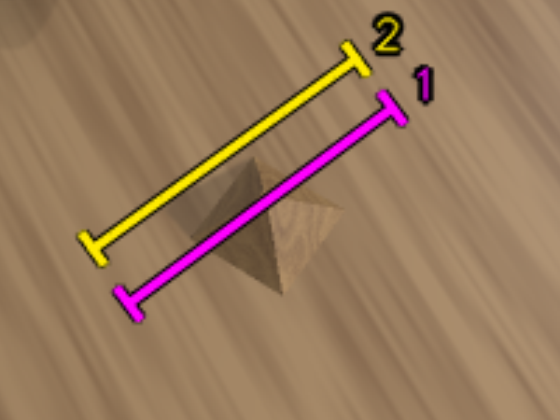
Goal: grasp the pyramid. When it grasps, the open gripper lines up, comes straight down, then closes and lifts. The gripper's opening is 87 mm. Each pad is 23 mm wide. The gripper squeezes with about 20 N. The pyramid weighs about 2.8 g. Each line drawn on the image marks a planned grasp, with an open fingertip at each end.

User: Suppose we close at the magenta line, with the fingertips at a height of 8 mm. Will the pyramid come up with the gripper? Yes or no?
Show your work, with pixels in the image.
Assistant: Open fingertips: (128, 303) and (392, 108)
Way in: clear.
The fingers overlap it by 6 mm from their tips.
They meet a corner or a slope.
That's too steep for friction to hold.
Answer: No
